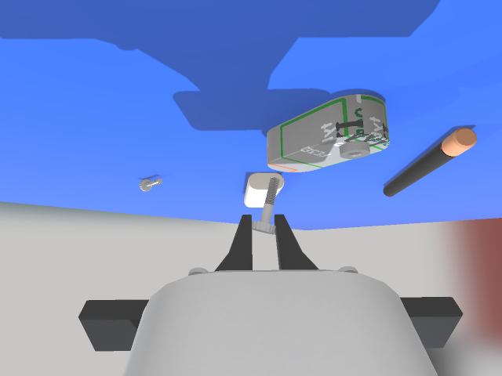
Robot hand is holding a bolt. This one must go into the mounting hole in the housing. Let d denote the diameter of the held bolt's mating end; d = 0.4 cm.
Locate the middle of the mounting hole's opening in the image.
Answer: [354, 154]
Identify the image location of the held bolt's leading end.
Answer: [275, 178]
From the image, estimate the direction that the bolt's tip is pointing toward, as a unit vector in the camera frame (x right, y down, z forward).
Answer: [0.24, -0.95, 0.21]
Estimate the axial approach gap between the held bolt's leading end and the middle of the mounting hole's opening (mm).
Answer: 8.9 mm
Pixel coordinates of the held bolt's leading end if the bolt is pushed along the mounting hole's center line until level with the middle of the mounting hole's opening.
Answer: [274, 157]
